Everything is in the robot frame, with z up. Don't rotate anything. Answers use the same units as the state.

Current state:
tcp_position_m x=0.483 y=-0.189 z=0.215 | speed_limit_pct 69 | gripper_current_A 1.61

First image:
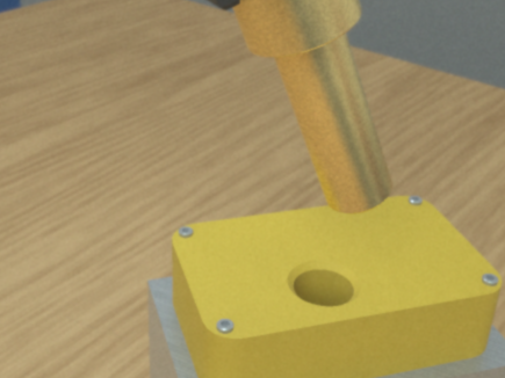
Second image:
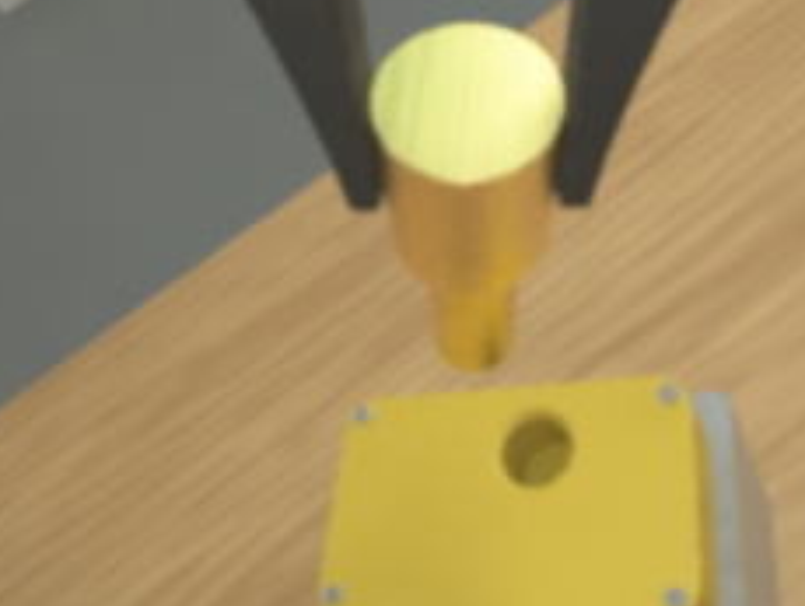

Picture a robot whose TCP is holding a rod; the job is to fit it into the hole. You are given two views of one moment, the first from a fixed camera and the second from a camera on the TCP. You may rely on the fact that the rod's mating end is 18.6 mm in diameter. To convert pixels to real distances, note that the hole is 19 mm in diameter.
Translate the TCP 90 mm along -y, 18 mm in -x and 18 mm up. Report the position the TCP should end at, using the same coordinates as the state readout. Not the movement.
x=0.465 y=-0.279 z=0.233
